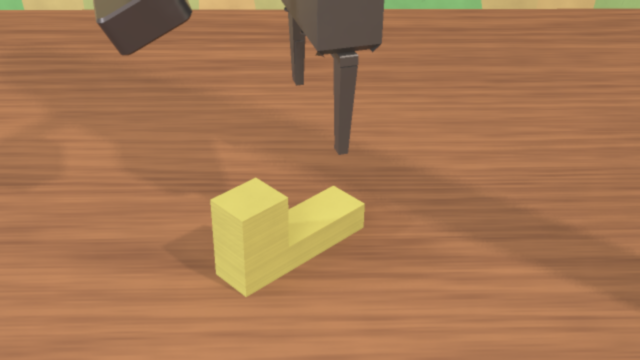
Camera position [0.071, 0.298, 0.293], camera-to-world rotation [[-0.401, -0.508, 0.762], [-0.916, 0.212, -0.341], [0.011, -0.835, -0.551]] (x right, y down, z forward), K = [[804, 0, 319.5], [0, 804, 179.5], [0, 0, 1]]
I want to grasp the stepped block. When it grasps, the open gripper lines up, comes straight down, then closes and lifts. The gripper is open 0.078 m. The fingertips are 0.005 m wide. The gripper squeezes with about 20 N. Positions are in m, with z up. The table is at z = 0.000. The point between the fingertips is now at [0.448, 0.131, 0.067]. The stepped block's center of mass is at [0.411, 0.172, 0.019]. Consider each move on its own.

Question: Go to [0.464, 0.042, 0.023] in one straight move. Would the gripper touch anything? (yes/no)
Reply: no

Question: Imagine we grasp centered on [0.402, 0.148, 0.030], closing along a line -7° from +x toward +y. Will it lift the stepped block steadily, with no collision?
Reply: No.

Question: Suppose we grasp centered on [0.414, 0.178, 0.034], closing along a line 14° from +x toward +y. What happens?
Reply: It's held firmly, and lifts cleanly.
